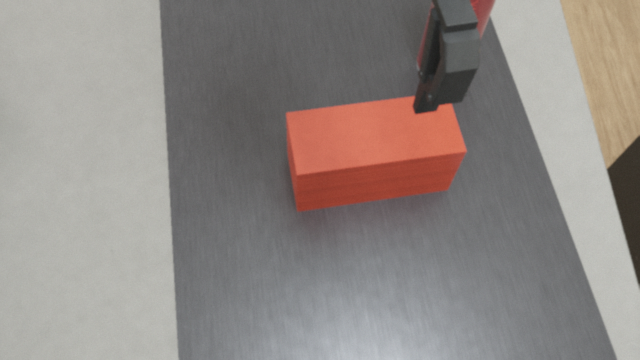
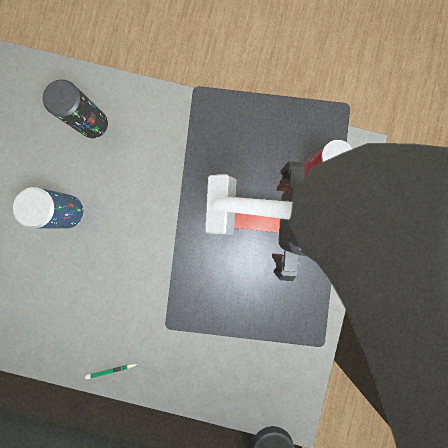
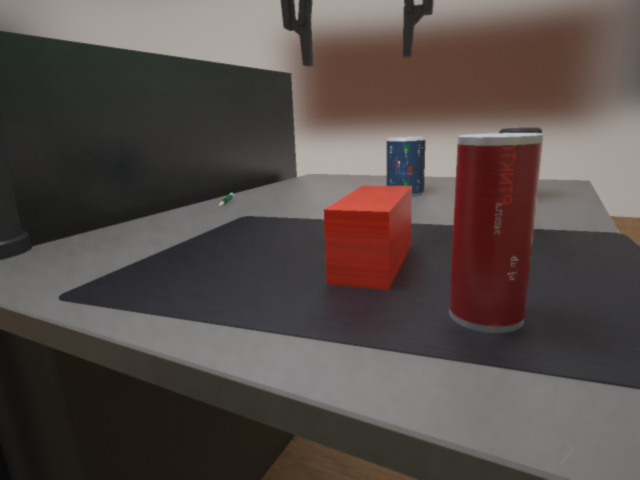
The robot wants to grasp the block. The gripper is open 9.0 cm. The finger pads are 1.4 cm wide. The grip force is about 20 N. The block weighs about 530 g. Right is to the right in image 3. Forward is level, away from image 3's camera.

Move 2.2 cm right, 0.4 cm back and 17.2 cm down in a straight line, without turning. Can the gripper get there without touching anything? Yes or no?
Yes
